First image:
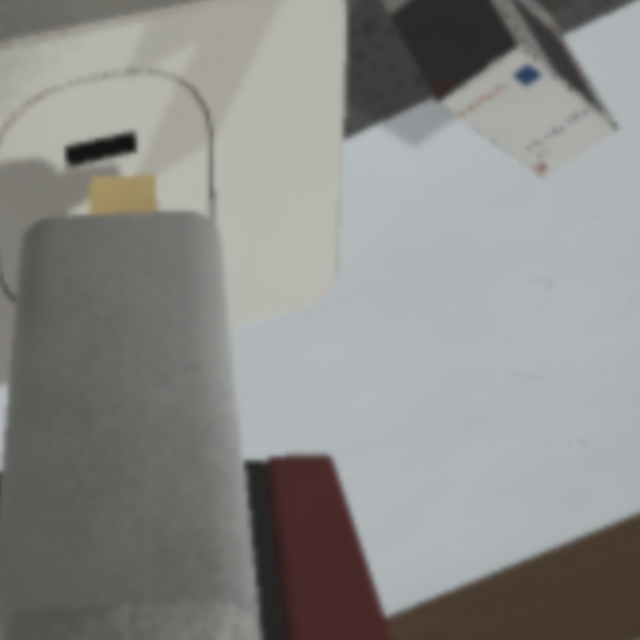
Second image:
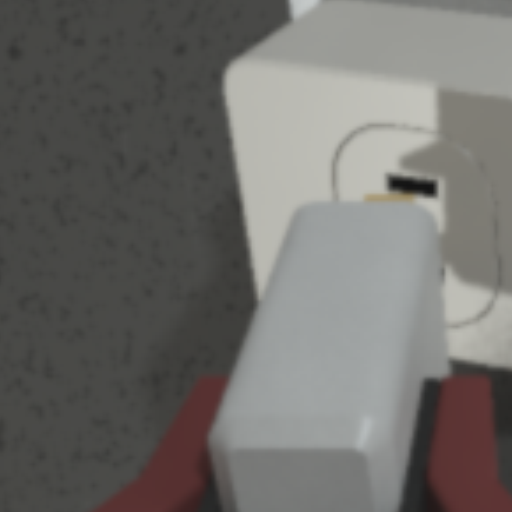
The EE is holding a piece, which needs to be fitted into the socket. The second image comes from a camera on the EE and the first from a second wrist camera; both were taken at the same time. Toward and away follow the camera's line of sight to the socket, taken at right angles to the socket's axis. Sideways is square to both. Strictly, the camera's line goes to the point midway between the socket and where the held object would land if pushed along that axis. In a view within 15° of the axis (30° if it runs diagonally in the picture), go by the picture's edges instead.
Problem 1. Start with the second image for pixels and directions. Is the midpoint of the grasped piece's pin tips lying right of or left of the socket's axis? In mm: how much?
Left, 0.8 mm
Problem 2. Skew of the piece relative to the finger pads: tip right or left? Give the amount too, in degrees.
0 degrees
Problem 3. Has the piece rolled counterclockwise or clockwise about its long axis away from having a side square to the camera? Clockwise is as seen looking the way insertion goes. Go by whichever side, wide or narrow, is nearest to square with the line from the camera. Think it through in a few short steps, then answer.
Across its tip, its midline runs from x=370, y=242 to x=418, y=242
Square to the camera, that would run from x=371, y=236 to x=418, y=249
So it's rolled about 17° counterclockwise
Answer: Counterclockwise
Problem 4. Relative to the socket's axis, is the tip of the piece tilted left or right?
Left
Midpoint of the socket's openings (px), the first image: x=104, y=202
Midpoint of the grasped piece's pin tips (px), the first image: x=127, y=234
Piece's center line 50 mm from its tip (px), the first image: x=131, y=626
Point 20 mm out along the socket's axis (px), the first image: x=170, y=317
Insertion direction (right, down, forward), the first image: [-0.31, -0.54, 0.78]
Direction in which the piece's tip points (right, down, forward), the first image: [0.00, -0.57, 0.82]
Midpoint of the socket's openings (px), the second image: x=415, y=229
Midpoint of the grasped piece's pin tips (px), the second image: x=394, y=242
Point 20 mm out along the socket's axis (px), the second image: x=349, y=300
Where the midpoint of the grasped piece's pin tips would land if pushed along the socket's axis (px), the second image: x=411, y=225
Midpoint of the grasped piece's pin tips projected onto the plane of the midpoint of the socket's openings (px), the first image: x=110, y=205
